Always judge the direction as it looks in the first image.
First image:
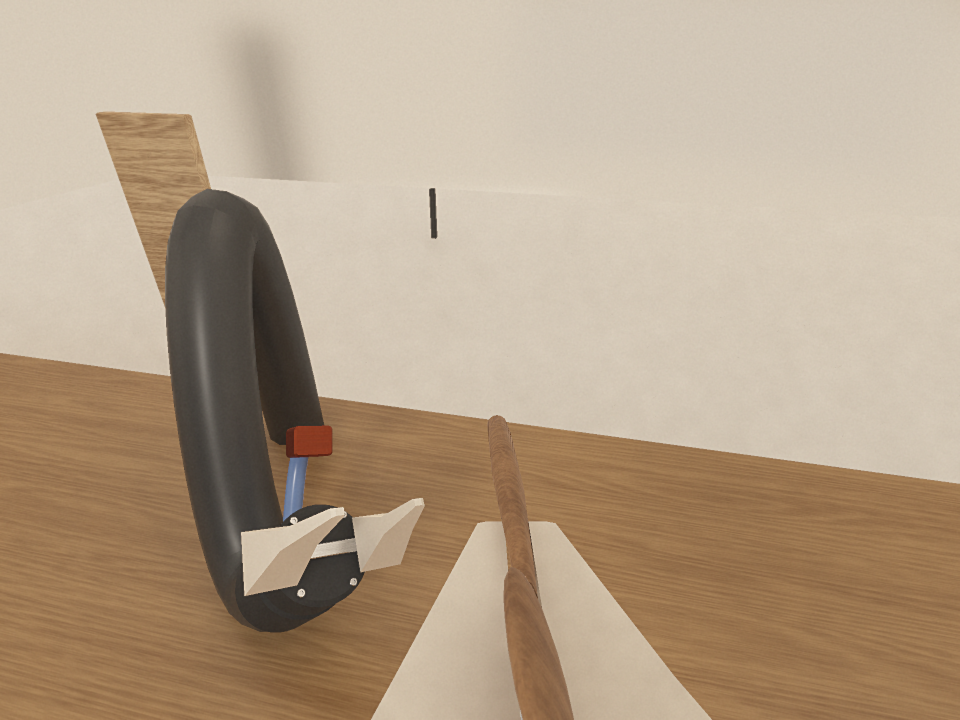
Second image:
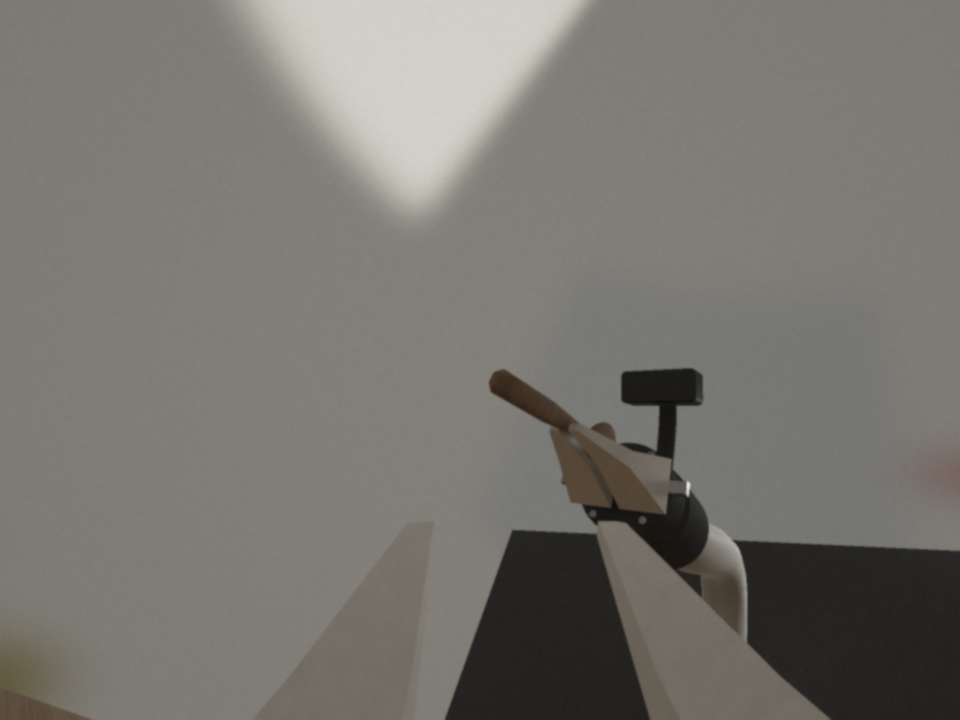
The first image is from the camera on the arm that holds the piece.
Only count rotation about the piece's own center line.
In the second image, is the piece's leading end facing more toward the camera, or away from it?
Toward
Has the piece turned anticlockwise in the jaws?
Yes
